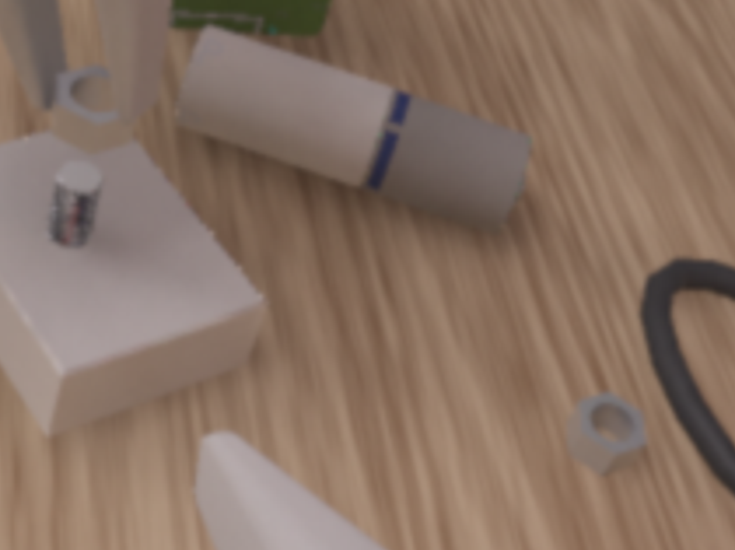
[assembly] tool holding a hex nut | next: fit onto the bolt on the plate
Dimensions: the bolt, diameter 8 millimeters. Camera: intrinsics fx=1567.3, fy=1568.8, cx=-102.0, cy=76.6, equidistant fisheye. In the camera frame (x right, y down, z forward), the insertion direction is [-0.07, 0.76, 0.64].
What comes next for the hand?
It's lined up and straight, so guide it straight on.
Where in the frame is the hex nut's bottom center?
(91, 125)
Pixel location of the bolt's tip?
(80, 175)
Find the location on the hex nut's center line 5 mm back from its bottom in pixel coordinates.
(95, 102)
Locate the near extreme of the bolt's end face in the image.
(77, 191)
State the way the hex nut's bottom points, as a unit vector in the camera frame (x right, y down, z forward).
[-0.07, 0.76, 0.64]
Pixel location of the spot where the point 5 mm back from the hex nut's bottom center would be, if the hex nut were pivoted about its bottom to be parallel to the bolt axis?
(95, 102)
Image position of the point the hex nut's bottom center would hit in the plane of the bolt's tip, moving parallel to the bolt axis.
(80, 175)
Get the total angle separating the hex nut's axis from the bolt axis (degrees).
0°
